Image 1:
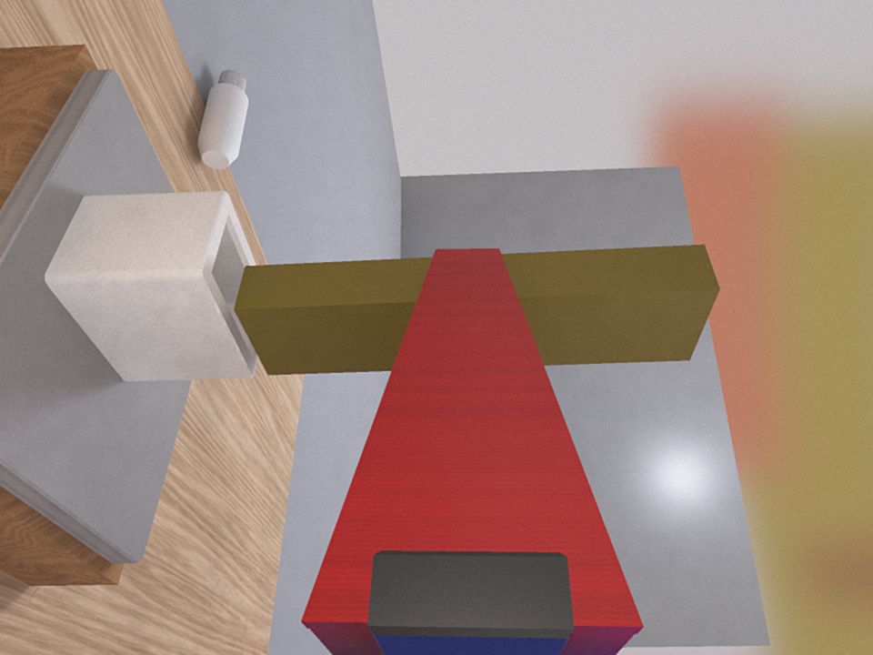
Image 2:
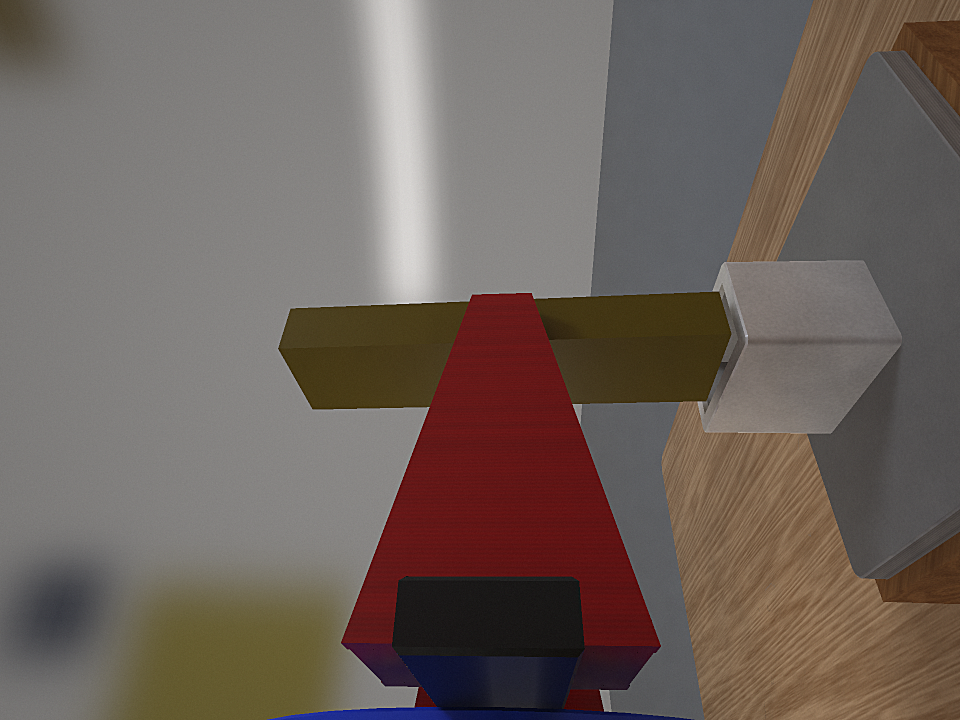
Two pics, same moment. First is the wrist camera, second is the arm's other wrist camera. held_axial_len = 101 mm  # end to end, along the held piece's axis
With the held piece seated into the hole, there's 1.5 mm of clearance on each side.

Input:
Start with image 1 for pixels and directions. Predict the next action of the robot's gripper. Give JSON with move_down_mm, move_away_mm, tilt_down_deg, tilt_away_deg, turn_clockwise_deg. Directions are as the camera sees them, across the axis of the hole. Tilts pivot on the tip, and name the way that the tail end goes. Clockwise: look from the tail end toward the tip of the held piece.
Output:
{"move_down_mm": -8.0, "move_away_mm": -2.2, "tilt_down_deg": 1, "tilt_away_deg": 2, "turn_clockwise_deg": 0}
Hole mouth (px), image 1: [241, 289]
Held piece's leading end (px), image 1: [257, 322]
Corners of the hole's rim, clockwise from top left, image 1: [229, 219], [262, 302], [252, 352], [214, 272]
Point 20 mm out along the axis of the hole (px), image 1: [326, 286]
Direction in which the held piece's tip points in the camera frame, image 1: [-1.00, 0.04, 0.07]
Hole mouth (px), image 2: [713, 351]
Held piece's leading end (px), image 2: [712, 348]
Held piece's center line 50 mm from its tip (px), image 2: [502, 355]
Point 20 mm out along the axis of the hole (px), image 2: [632, 351]
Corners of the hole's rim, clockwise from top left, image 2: [721, 288], [735, 338], [705, 408], [694, 361]
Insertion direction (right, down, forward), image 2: [1.00, 0.00, -0.08]
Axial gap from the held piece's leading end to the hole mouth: 2.7 mm
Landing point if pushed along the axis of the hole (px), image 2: [724, 348]
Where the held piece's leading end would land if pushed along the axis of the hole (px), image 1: [245, 323]
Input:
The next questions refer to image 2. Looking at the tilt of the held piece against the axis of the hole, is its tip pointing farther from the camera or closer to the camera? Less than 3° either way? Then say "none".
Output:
none
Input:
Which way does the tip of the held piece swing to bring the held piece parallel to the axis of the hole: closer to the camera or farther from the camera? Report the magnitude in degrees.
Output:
Farther, 1.0°
